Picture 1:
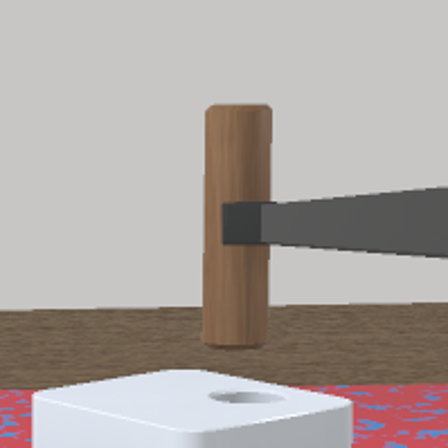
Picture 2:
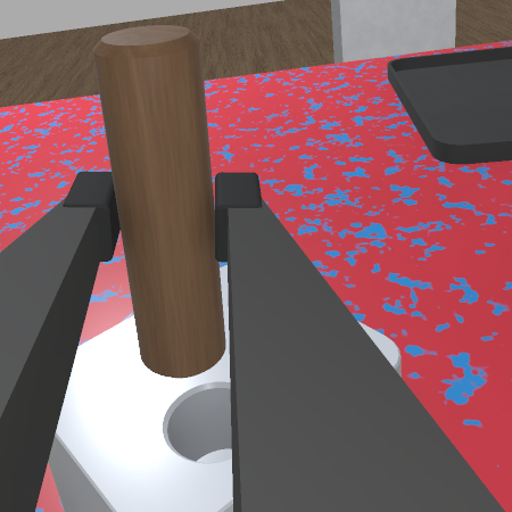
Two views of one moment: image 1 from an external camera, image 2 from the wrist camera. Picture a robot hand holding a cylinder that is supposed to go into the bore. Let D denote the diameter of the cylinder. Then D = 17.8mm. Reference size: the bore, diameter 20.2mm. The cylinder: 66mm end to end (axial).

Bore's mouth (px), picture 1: (248, 395)
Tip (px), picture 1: (234, 347)
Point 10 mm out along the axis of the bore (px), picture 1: (248, 360)
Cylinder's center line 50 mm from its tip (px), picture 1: (237, 165)
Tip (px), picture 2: (183, 353)
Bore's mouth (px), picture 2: (214, 419)
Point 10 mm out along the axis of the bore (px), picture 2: (207, 382)
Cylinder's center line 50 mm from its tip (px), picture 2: (156, 127)
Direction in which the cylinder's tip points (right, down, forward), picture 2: [0.07, 0.91, 0.41]
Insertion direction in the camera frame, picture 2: [0.13, 0.91, 0.40]
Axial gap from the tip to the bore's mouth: 0.015 m
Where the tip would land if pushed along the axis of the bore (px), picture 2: (194, 406)
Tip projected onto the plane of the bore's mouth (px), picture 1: (234, 399)

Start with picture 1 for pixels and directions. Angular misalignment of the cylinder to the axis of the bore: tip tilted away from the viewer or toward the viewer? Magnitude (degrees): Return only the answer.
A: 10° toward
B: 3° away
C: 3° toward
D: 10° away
C

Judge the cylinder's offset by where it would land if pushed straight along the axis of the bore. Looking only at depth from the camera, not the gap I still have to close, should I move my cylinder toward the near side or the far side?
Toward the far side.

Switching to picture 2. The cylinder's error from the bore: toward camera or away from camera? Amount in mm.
Away from camera, 5 mm.

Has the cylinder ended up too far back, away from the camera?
Yes

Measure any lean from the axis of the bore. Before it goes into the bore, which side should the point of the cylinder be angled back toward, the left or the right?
It should be angled back toward the right.
